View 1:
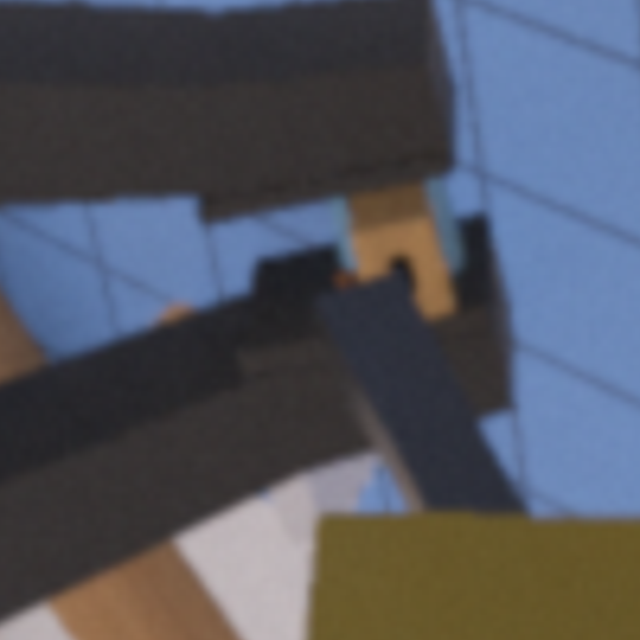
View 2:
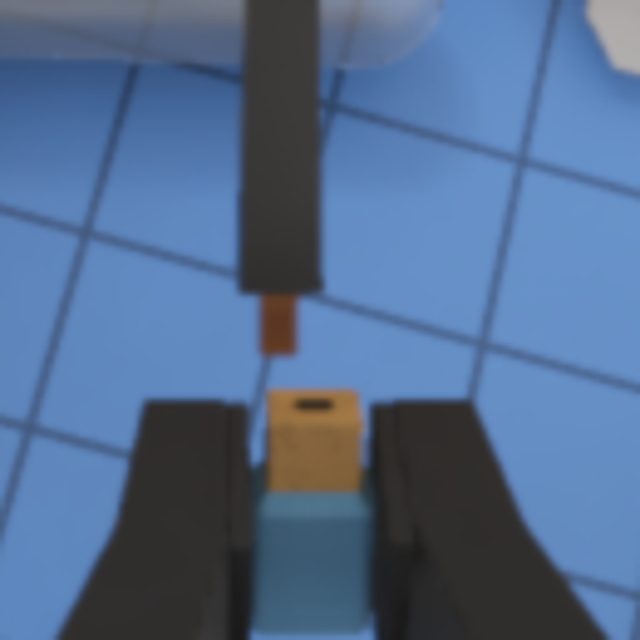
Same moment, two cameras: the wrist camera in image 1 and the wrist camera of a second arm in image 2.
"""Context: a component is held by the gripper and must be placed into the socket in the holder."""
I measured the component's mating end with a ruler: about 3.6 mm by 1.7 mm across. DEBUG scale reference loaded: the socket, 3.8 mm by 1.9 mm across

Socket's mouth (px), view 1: (403, 275)
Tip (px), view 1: (351, 290)
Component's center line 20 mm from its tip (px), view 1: (414, 410)
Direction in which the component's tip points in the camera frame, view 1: [-0.23, -0.17, 0.96]
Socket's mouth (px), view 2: (313, 404)
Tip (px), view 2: (278, 353)
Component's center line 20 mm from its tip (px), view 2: (279, 126)
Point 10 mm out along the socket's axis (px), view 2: (317, 306)
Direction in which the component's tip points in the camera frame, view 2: [0.01, 0.95, 0.30]
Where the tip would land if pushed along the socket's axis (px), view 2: (276, 425)
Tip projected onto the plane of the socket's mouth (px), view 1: (346, 247)

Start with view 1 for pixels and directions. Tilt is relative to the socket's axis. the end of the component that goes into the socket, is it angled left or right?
left

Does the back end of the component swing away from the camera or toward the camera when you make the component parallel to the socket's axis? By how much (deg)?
1.5 degrees away

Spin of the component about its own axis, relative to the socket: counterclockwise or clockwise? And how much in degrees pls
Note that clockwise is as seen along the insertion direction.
Can't tell exactly from this view: probably between 13.0 degrees clockwise and 20.0 degrees counterclockwise. I'd look again from closer, or from another side.

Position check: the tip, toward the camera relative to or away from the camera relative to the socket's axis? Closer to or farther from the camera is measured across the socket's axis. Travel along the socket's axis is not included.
Toward

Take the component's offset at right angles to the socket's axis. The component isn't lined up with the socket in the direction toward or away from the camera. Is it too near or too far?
Too near

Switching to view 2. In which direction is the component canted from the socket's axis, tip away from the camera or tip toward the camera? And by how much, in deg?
9.6 degrees toward

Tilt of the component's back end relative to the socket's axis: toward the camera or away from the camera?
Away
